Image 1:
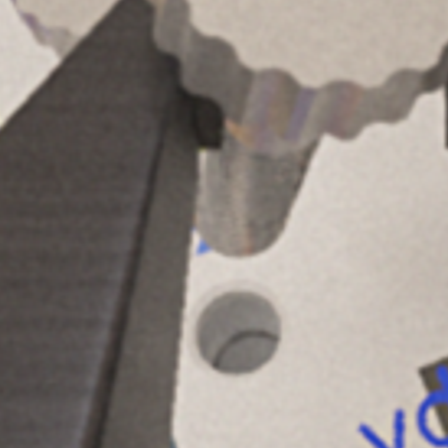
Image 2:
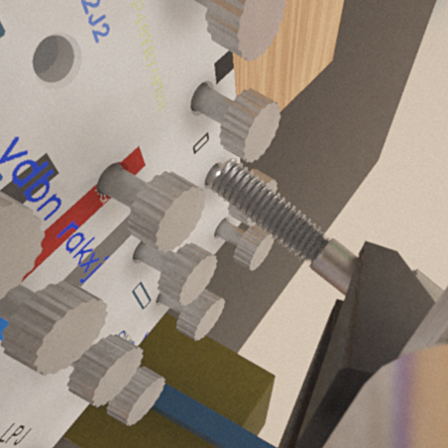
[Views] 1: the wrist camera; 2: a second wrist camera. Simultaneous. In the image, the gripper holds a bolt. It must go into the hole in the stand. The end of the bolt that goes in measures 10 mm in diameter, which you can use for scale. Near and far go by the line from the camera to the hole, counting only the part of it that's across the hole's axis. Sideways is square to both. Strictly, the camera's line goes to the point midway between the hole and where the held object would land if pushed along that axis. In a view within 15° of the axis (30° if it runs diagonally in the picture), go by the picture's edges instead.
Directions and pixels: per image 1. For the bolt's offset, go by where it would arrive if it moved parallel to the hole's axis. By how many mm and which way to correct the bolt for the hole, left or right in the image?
4.6 mm left
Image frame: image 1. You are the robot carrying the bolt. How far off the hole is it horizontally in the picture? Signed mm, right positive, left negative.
+4.6 mm
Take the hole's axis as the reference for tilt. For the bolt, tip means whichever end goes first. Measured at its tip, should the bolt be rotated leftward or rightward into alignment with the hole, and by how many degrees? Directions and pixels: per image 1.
Rightward, 11°
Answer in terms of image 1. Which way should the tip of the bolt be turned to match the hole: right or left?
Right
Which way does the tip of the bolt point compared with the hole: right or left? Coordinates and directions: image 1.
Left
